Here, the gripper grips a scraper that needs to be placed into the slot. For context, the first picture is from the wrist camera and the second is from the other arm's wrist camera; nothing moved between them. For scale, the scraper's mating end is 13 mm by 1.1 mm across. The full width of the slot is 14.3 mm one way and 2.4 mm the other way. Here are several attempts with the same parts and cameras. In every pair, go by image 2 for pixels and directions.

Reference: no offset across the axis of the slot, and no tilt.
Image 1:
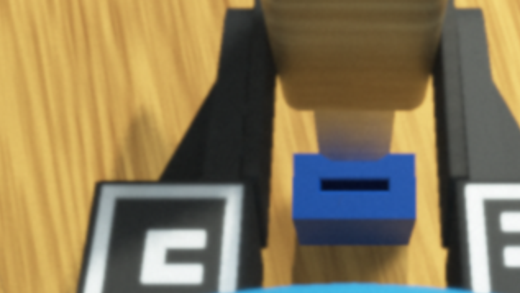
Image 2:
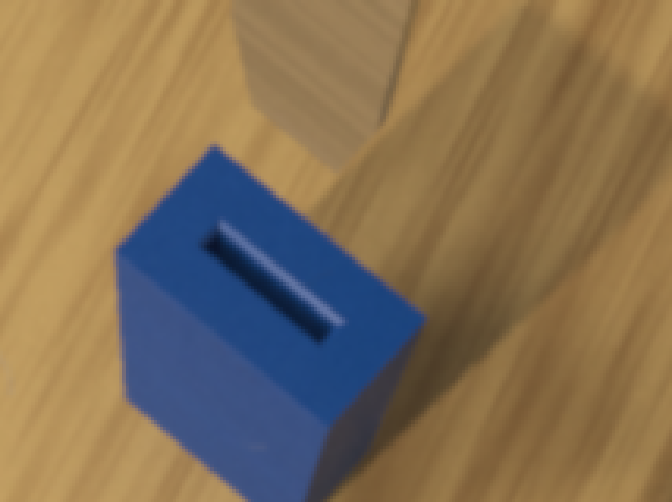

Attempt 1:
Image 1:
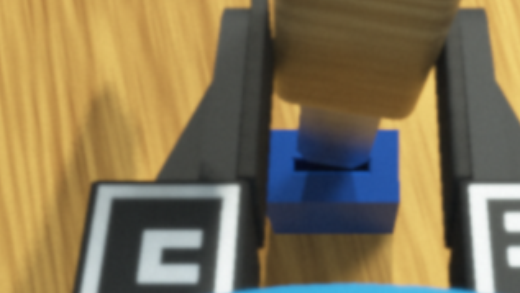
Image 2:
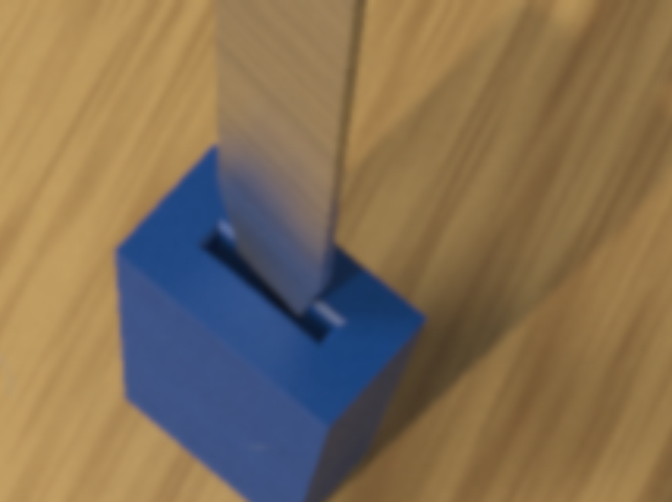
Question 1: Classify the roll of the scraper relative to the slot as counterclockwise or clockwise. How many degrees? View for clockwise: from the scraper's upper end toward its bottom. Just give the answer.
8.2° clockwise
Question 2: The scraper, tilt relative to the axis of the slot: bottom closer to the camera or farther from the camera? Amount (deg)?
1.7° closer
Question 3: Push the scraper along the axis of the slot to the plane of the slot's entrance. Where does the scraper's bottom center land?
(270, 285)

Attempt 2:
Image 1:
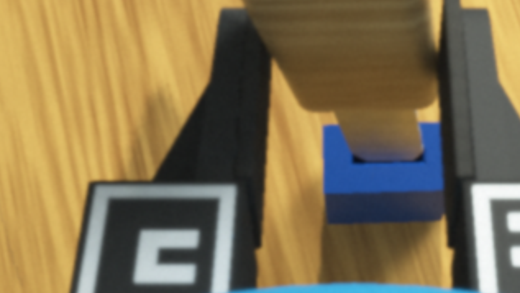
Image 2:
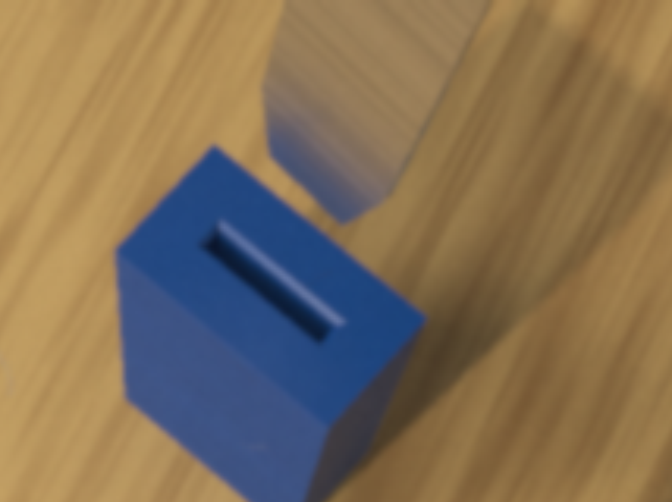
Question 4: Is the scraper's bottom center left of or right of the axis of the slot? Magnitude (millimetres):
1.6 mm right
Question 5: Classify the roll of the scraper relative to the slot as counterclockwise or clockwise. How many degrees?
1.7° clockwise
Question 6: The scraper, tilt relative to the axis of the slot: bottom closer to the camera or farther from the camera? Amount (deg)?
3.2° farther
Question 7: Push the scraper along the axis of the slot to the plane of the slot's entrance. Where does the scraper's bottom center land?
(293, 258)

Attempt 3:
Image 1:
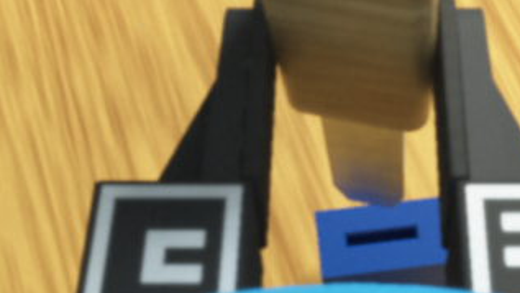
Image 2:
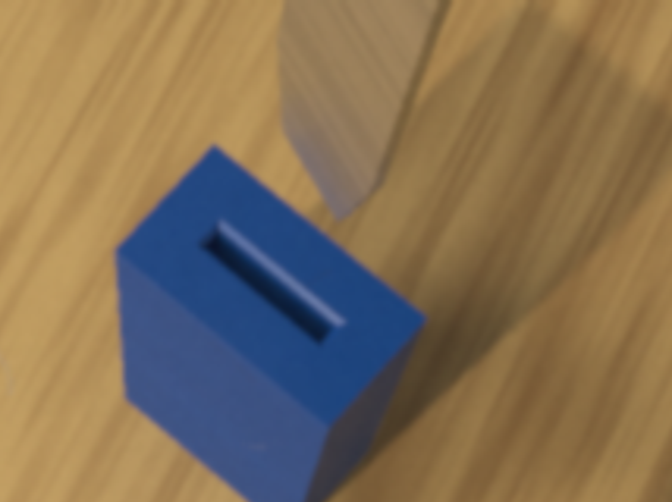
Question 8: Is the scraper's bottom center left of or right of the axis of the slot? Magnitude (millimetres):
1.8 mm right
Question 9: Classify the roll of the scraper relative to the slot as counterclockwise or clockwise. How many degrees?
19.0° clockwise
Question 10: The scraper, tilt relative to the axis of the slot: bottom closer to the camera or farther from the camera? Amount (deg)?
0.0°
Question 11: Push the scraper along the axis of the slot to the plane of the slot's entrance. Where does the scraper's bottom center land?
(287, 298)

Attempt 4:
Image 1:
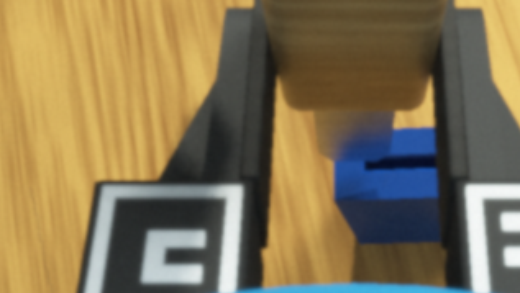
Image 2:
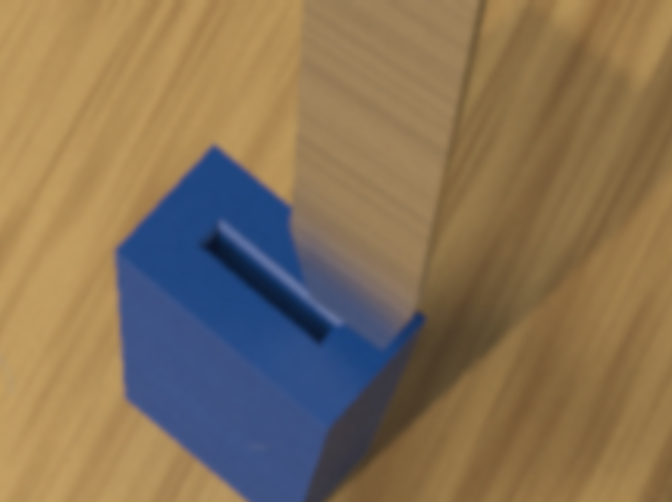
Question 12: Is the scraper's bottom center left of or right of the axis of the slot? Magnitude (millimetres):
7.6 mm right
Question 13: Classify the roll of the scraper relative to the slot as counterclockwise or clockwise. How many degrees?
0.0°
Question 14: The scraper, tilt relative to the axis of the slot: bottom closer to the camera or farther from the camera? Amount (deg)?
8.1° closer
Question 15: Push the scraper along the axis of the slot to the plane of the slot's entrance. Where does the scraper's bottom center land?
(342, 339)

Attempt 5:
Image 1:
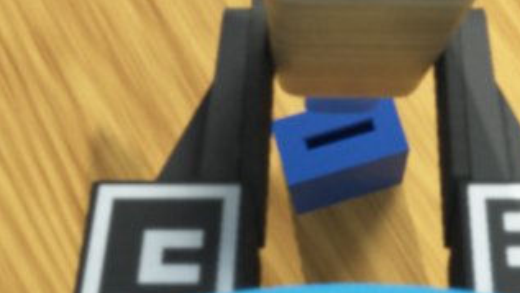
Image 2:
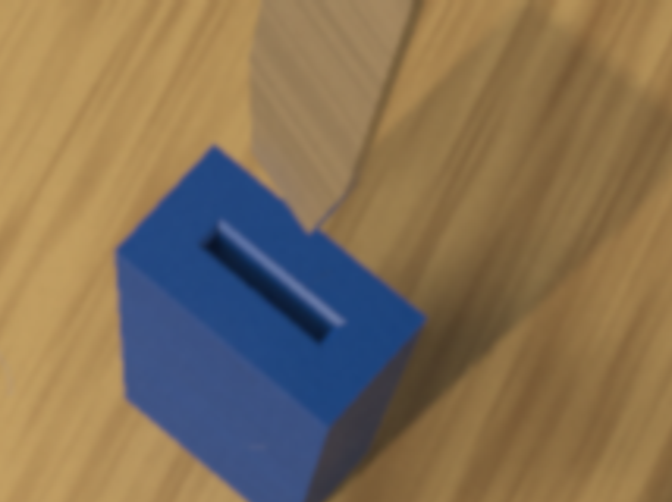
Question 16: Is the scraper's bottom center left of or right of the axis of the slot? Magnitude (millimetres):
0.3 mm left
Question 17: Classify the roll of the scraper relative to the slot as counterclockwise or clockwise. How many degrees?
17.0° clockwise
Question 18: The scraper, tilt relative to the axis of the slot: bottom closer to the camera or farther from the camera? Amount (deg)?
7.0° closer
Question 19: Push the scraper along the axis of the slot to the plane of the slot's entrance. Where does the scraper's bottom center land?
(266, 286)
